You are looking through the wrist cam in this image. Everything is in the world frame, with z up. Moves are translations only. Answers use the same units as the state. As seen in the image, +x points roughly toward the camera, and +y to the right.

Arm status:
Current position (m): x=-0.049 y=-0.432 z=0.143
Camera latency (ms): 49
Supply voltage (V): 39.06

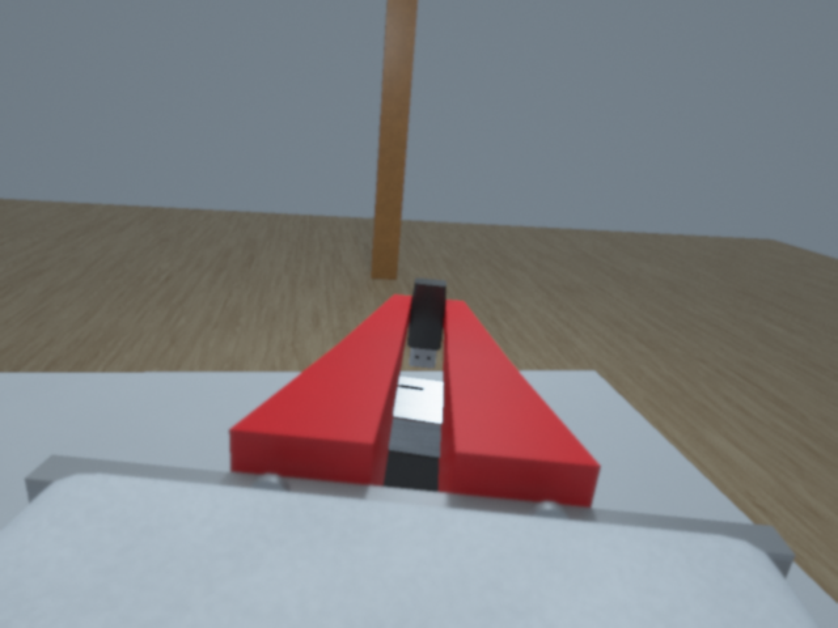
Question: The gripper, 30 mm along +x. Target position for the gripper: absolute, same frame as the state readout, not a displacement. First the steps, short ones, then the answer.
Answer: Now at x=-0.049 y=-0.432 z=0.143
Move by x=0.030 y=0.000 z=0.000
x: -0.049 + 0.030 = -0.019
y: -0.432 + 0.000 = -0.432
z: 0.143 + 0.000 = 0.143
So: x=-0.019 y=-0.432 z=0.143

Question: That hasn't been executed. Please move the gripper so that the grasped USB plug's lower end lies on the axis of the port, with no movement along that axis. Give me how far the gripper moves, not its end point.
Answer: x=-0.003 y=-0.003 z=0.000
